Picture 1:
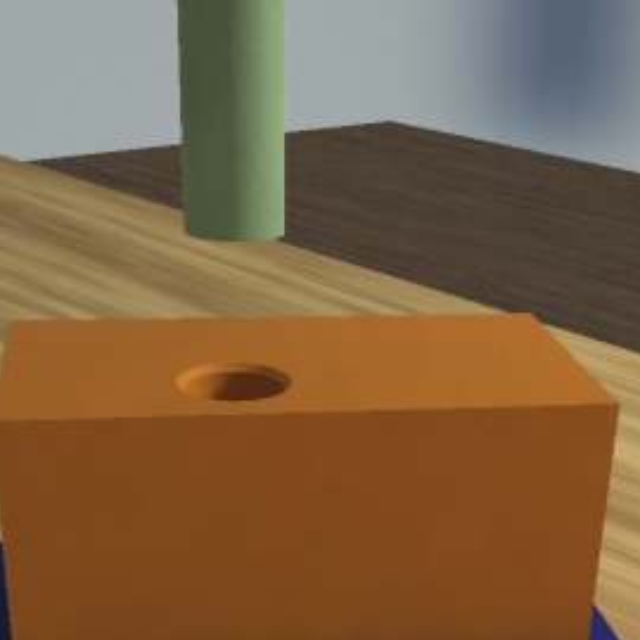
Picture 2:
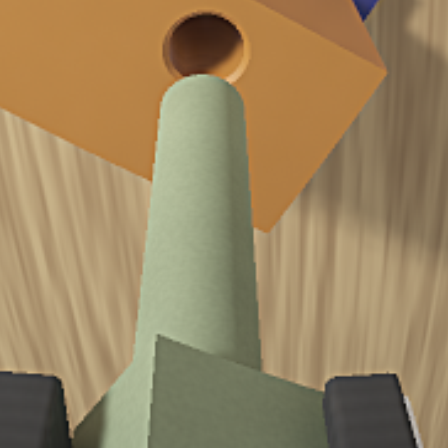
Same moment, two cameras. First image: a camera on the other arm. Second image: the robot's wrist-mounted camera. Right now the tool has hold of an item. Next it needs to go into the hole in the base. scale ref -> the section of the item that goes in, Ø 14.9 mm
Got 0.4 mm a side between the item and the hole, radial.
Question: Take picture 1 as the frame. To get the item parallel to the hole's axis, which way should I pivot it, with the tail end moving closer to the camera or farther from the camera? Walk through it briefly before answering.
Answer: If it were straight, the item would be seen about 77° from end-on
It's seen about 79° from end-on
Its tail end leans 79 - 77 = 2° farther from the camera, so its tip points closer to the camera
Final answer: Closer

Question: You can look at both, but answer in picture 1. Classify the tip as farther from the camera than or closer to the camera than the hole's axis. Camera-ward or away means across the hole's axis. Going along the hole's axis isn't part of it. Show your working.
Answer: Picture 1: tip at x=234, y=231, hole at x=234, y=381
Picture 2: tip at x=202, y=111, hole at x=206, y=51
Let g be the gap along the axis, d the offset away from picture 1's camera, and s the offset to the right in picture 1
s ≈ 0.2 mm
In picture 1 it looks 22.0 mm out along the axis: 0.94 g + 0.33 d = 22.0
In picture 2 it looks -0.9 mm across the axis (right is positive): -0.59 d - 0.81 s = -0.9
Solving: g = 23.0 mm, d = 1.3 mm
Final answer: Farther

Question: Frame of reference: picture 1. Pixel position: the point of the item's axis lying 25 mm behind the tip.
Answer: x=232, y=51

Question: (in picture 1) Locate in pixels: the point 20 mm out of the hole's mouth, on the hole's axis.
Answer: x=233, y=252

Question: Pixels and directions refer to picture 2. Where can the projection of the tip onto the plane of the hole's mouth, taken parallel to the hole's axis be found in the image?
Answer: x=202, y=55

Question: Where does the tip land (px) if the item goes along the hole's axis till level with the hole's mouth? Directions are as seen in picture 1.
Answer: x=235, y=378

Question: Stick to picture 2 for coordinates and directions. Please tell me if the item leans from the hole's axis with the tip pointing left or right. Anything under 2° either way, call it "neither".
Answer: neither

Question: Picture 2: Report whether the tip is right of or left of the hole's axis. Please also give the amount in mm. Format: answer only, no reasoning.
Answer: Left, 0.9 mm
